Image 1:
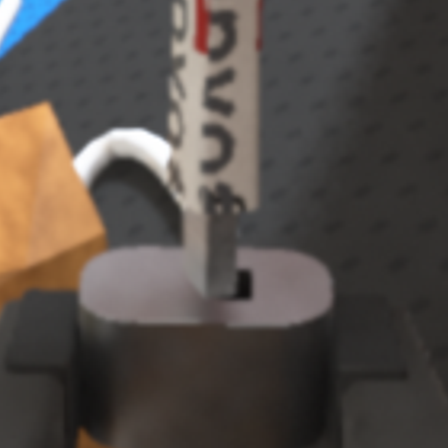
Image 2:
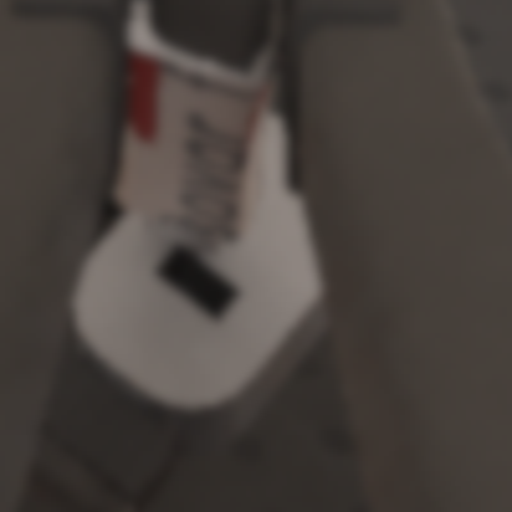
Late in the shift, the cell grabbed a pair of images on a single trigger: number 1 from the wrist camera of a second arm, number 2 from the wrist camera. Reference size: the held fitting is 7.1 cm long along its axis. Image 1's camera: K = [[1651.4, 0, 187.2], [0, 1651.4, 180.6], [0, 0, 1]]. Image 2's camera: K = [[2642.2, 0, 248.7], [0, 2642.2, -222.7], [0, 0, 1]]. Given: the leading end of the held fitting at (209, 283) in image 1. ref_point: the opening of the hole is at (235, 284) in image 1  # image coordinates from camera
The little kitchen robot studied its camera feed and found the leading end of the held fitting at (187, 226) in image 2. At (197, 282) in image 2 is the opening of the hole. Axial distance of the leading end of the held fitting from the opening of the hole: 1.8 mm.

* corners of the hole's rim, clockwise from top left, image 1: (218, 268), (251, 269), (253, 300), (218, 299)
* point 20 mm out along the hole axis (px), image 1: (239, 112)
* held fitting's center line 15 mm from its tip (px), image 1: (212, 151)
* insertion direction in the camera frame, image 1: [-0.01, 0.92, 0.40]
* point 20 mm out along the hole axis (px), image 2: (201, 202)
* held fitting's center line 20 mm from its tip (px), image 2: (195, 149)
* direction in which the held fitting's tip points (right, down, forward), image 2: [-0.05, 0.46, 0.88]
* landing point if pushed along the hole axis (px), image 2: (186, 233)
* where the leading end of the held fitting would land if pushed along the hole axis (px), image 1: (208, 298)
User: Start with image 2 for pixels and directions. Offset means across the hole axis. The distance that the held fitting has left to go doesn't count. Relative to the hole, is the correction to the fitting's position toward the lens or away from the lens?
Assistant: Toward the lens
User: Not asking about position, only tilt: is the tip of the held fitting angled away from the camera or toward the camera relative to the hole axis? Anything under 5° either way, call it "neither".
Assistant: neither
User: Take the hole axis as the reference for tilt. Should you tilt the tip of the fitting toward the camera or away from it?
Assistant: toward
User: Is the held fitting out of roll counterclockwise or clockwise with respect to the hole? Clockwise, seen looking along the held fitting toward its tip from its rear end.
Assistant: counterclockwise
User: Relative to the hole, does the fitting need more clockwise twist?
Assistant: Yes.
